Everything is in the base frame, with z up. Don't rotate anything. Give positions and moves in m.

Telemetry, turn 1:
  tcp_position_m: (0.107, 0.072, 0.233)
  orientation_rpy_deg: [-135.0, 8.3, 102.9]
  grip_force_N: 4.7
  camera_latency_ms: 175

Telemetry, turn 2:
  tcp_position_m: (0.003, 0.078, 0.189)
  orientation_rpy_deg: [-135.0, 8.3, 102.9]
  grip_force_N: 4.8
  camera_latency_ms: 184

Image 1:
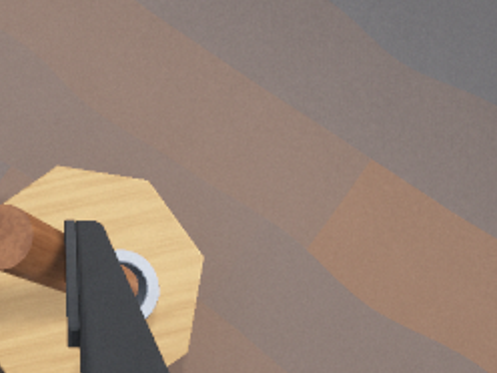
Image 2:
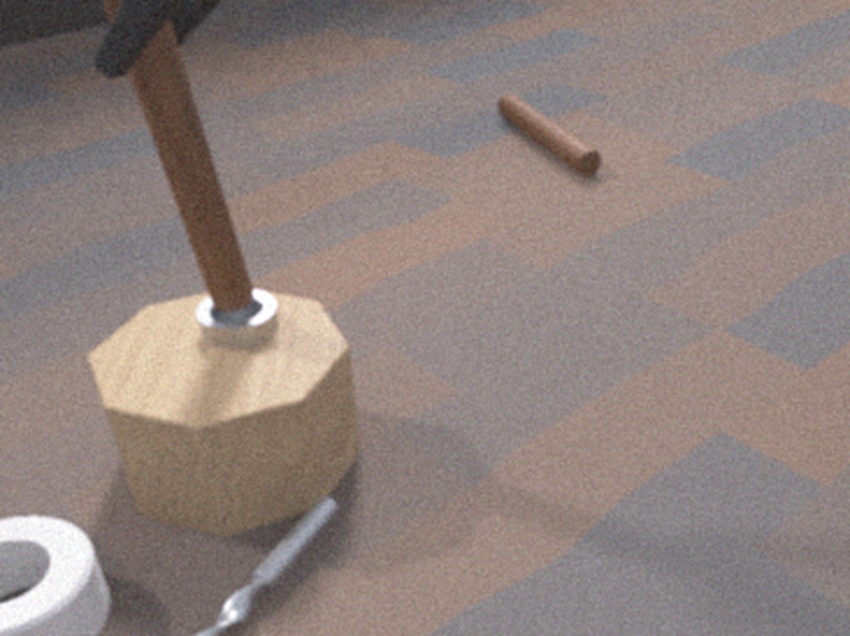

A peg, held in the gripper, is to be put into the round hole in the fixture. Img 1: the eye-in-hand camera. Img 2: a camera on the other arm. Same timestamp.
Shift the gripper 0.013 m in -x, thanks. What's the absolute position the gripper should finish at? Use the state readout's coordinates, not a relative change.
(-0.010, 0.078, 0.189)
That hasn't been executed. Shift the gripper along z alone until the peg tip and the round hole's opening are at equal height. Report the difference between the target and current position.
(0.000, 0.000, -0.003)
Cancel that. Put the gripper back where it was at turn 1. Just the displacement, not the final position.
(0.104, -0.006, 0.044)
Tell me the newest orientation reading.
[-135.0, 8.3, 102.9]
